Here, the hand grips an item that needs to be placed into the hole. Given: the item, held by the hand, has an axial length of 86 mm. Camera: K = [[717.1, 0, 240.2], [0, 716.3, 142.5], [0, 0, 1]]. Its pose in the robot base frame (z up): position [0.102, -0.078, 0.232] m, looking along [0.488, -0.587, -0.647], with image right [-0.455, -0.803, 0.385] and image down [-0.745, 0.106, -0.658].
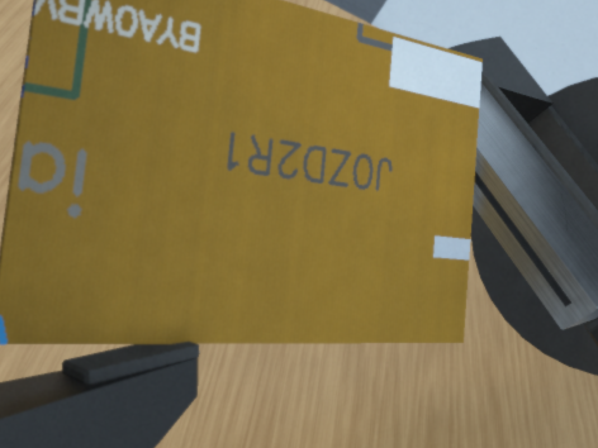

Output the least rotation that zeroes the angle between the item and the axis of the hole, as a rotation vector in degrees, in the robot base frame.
[10, -4, 14]
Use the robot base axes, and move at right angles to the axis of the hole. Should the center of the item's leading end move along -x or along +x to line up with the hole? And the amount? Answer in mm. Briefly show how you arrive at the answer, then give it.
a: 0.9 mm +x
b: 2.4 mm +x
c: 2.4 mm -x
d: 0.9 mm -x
Move toward the bottom of the picture ≈ -3.4 mm, along [-0.73, 0.19, -0.66]
Move to the far side ≈ -0.1 mm, along [0.68, 0.20, -0.70]
x: -3.4 × -0.73 + -0.1 × 0.68 = 2.4 mm
So: b
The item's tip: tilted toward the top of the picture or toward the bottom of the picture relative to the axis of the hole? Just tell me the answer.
Down
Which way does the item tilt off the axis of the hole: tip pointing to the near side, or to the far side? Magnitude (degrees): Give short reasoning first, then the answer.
If it were straight, the item would be seen about 24° from end-on
It's seen about 41° from end-on
Its rear end leans 41 - 24 = 17° to the far side, so its tip points to the near side
So: Near side, 17°
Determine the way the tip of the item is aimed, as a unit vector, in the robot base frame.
[-0.24, -0.97, -0.09]
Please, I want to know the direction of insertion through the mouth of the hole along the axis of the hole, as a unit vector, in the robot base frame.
[0.00, -0.96, -0.27]
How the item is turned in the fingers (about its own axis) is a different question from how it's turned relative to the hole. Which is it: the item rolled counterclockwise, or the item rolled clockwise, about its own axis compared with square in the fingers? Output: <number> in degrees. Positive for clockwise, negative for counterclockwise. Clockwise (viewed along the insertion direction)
-2
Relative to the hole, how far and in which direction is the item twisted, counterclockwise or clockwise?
It's twisted 39° clockwise.
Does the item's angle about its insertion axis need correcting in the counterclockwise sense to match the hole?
Yes.
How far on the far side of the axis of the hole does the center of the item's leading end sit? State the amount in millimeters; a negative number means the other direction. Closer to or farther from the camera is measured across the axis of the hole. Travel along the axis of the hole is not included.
0.1
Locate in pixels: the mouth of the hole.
(477, 180)
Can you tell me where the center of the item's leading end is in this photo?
(472, 198)
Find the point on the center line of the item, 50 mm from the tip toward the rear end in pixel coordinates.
(250, 165)
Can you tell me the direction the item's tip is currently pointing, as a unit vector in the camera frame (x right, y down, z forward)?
[0.85, 0.14, 0.51]
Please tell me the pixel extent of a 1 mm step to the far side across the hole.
5.0
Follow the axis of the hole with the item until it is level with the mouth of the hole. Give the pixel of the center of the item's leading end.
(476, 198)
